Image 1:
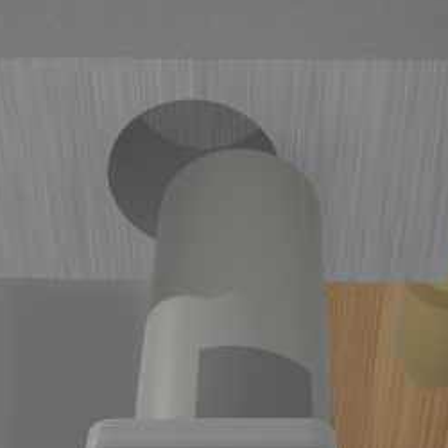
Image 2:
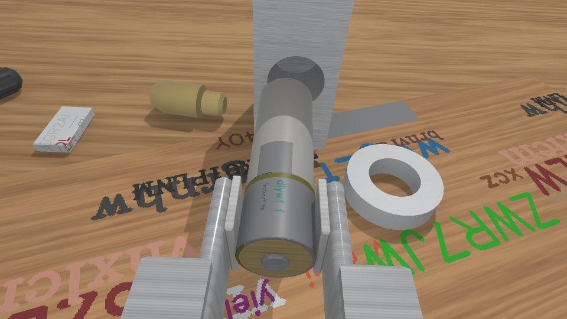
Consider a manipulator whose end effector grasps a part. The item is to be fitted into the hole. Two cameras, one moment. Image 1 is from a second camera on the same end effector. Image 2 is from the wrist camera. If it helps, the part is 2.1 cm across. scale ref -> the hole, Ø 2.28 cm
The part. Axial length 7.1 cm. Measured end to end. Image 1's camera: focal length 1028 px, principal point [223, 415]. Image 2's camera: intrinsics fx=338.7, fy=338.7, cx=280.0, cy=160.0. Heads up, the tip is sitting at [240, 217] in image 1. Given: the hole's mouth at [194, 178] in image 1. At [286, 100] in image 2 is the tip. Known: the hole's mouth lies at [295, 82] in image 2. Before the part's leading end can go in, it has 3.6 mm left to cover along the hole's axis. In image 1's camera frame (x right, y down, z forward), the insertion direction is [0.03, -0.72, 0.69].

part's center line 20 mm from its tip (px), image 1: [237, 318]
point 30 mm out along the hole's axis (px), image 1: [180, 330]
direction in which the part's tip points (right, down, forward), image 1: [0.03, -0.73, 0.69]
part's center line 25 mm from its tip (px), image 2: [283, 142]
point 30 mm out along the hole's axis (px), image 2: [295, 132]
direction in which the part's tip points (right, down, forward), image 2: [0.05, -0.71, 0.70]
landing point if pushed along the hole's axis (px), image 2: [286, 94]
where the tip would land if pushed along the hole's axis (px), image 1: [241, 201]
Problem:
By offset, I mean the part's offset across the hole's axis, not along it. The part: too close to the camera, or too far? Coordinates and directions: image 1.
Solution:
Too far
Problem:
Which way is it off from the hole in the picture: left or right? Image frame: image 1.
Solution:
Right
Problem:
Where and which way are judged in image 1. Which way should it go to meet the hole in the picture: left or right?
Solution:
Left
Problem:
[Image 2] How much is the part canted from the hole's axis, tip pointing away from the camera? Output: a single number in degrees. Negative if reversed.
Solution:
0.0
